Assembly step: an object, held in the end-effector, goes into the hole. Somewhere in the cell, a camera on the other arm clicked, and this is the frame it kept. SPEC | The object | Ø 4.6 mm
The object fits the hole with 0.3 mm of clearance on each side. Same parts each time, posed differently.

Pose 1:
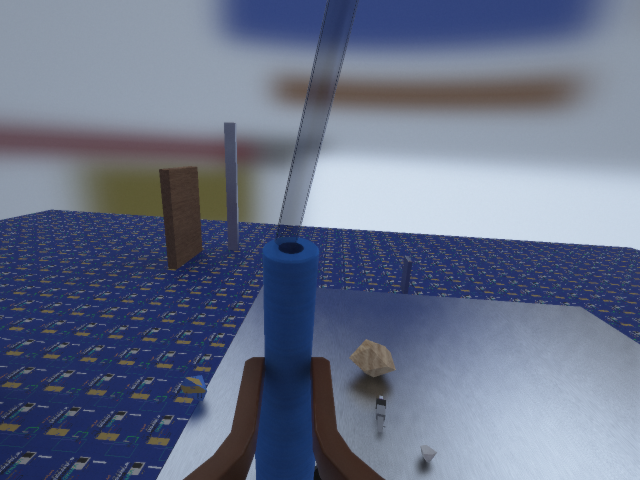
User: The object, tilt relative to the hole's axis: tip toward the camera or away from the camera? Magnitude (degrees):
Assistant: Away, 2 degrees

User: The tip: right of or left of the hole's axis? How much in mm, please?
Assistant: Left, 1.2 mm

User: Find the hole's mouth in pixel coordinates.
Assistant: (291, 247)

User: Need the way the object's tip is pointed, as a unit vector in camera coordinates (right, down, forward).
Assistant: [-0.25, 0.87, 0.43]

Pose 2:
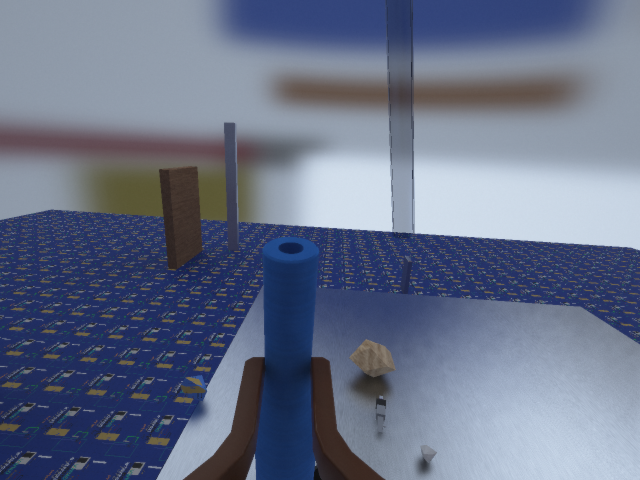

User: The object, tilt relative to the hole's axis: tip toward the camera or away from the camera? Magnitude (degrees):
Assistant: Toward, 5 degrees

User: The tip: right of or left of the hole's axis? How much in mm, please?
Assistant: Right, 23.0 mm

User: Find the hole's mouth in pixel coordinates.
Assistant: (291, 247)

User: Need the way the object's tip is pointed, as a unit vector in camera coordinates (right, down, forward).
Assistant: [0.11, 0.94, 0.33]

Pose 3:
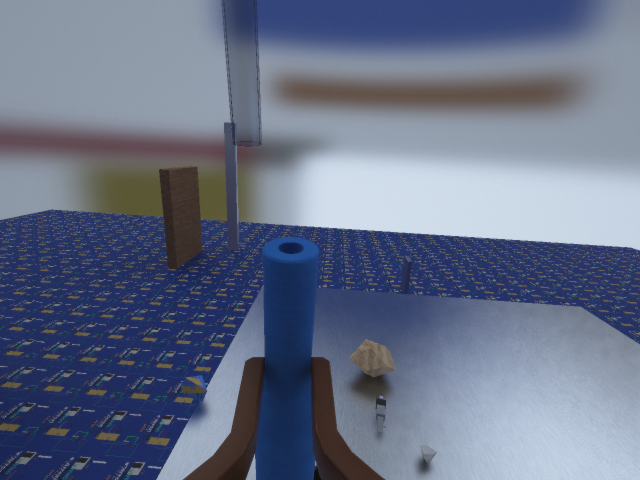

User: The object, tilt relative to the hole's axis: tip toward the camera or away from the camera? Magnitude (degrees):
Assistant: Away, 1 degree

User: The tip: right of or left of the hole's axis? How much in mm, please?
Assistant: Left, 7.6 mm

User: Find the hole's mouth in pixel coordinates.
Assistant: (291, 247)

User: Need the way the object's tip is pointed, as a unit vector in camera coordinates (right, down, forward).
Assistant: [-0.05, 0.89, 0.44]

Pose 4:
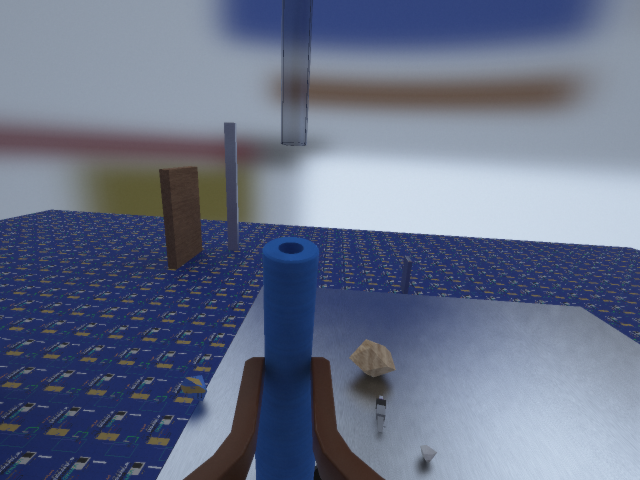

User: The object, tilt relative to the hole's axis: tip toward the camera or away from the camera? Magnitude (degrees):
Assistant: 0 degrees

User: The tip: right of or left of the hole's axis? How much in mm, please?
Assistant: 0.0 mm

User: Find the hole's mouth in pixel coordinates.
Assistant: (291, 247)

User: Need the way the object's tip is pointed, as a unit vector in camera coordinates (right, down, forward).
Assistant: [-0.06, 0.90, 0.43]

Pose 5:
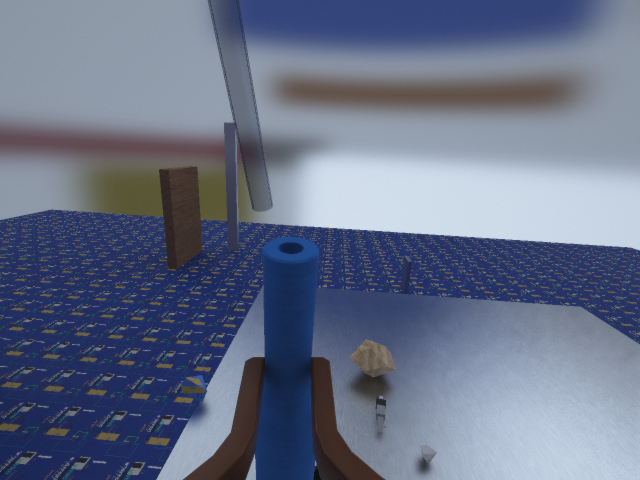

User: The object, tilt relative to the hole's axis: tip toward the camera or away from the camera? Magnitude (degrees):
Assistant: Away, 8 degrees

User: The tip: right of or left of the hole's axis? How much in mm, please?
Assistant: Left, 5.9 mm

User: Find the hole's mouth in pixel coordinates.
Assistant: (291, 247)

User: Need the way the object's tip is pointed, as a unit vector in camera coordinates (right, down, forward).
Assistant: [0.06, 0.82, 0.57]

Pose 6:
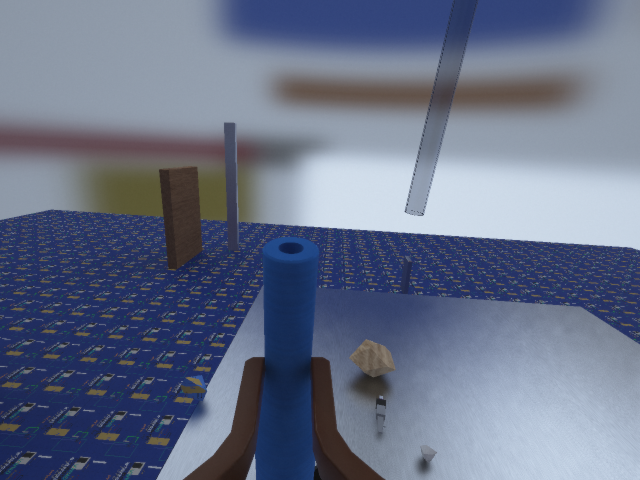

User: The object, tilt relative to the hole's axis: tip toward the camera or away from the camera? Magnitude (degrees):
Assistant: Toward, 5 degrees

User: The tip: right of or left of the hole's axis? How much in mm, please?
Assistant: Right, 25.9 mm

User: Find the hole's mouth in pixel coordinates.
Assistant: (291, 247)

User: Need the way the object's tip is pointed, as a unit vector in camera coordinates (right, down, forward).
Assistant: [-0.12, 0.93, 0.35]

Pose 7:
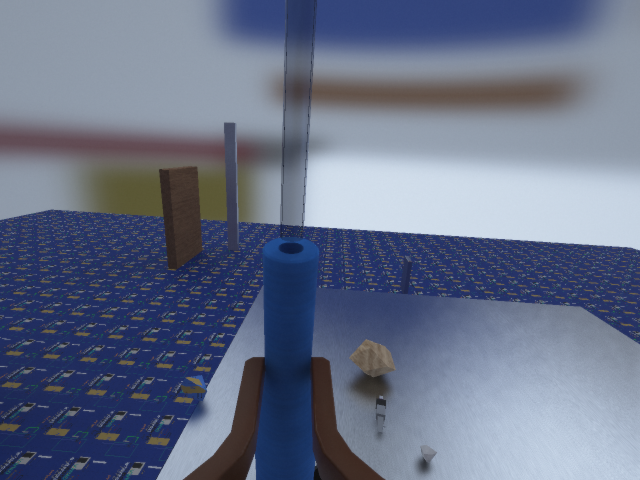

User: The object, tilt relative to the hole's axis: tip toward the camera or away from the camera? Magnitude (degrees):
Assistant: Toward, 1 degree

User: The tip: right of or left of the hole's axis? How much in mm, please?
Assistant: 0.0 mm

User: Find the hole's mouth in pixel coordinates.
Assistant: (291, 247)

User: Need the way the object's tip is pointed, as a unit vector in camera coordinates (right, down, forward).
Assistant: [-0.08, 0.91, 0.41]

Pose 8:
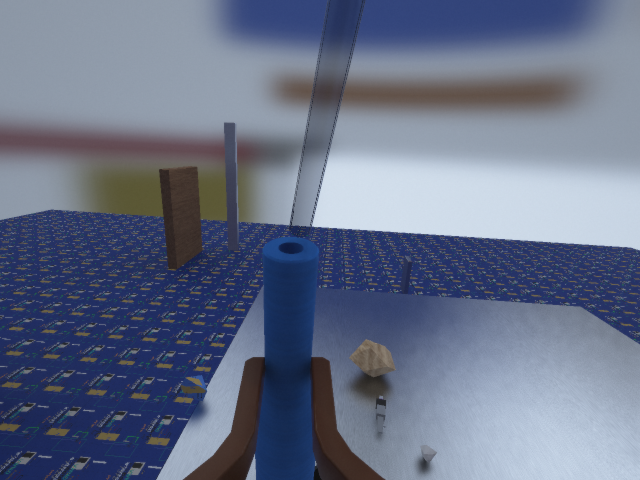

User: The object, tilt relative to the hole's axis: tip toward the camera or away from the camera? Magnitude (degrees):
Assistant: Away, 19 degrees

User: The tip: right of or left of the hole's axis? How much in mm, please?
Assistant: Right, 1.7 mm

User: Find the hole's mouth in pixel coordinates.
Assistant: (291, 247)

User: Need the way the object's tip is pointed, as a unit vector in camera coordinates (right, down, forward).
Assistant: [-0.19, 0.71, 0.68]
